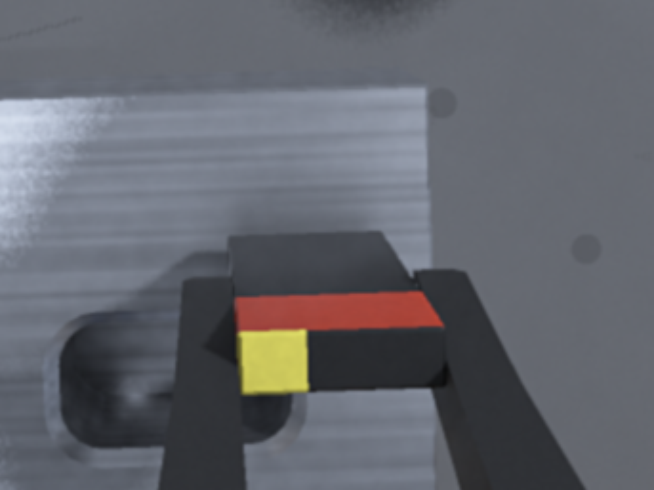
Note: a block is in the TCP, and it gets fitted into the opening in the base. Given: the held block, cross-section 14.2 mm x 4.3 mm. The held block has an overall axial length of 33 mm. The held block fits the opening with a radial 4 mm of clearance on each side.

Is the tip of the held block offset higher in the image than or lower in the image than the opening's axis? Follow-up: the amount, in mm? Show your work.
Tip at [305, 255], opening at [175, 387]
Gap along the axis ≈ 3.6 mm
Pushed straight in, it lands at [302, 247]
Its miss has a component of 139.7 px toward the top of the picture
Scale that way ≈ 10.54 px/mm
Offset = 139.7 / 10.54 = 13.3 mm
=> Higher, 13.3 mm
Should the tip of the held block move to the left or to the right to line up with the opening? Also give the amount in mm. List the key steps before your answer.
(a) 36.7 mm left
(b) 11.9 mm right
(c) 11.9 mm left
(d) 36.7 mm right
Tip at [305, 255], opening at [175, 387]
Gap along the axis ≈ 3.6 mm
Pushed straight in, it lands at [302, 247]
Its miss has a component of 127.0 px to the right
Scale that way ≈ 10.65 px/mm
Offset = 127.0 / 10.65 = 11.9 mm
=> c
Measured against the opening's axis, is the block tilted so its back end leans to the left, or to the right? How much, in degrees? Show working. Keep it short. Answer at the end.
Tip at [305, 255]
30 mm back along its center line: [337, 347]
If it were straight, that would be at [338, 347]
The difference has a component of 0.7 px to the left
At about 14.25 px/mm, that's 0.7 / 14.25 = 0.0 mm
Its back end leans asin(0.0 / 30) = 0° that way
=> 0°
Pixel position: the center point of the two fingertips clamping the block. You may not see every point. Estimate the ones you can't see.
[322, 298]
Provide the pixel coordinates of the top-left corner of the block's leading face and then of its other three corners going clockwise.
[227, 234], [382, 230], [383, 276], [228, 281]
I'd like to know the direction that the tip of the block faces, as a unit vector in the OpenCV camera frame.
[-0.01, -0.05, 1.00]
